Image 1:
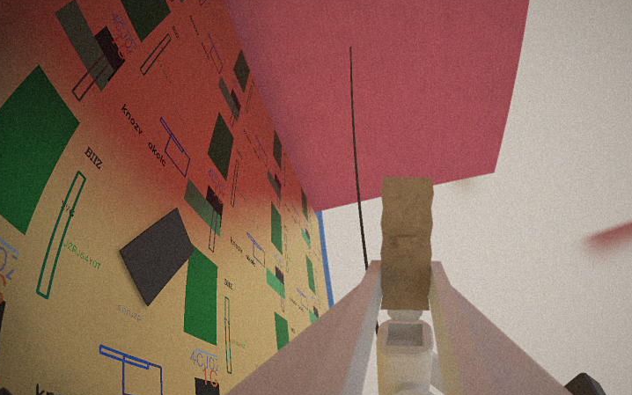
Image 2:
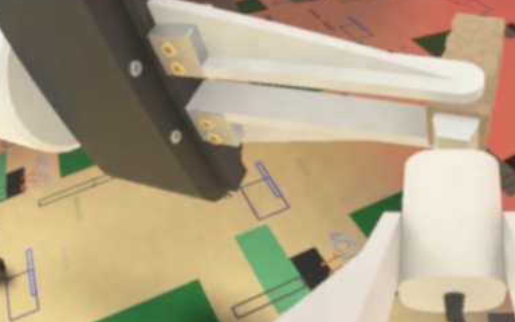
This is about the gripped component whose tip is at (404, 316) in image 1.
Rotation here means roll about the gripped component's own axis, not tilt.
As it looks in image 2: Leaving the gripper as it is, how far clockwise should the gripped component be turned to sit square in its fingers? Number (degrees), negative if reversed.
0
